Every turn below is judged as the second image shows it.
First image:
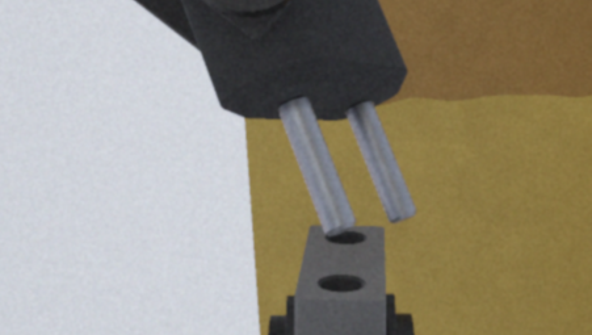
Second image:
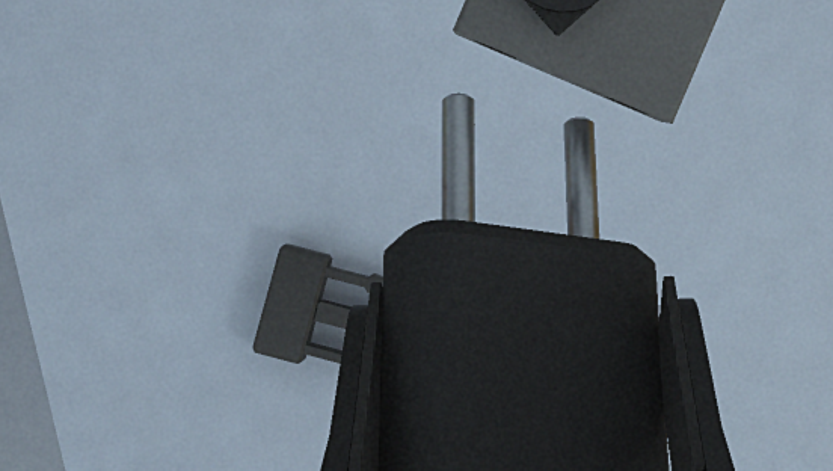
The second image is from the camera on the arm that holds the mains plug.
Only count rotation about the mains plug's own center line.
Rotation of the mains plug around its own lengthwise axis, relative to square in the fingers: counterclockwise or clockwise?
Clockwise

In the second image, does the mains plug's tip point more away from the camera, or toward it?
Away
